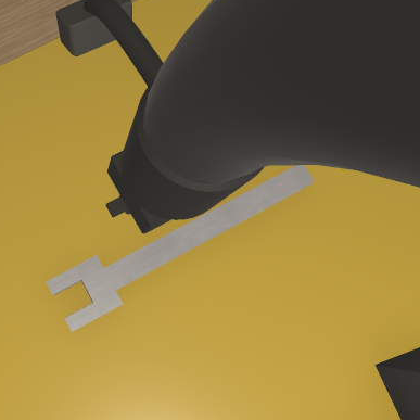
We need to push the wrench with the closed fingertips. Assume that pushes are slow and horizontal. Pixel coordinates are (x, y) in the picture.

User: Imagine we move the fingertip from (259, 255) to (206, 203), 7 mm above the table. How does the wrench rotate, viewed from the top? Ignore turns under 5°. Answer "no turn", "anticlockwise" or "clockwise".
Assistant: anticlockwise
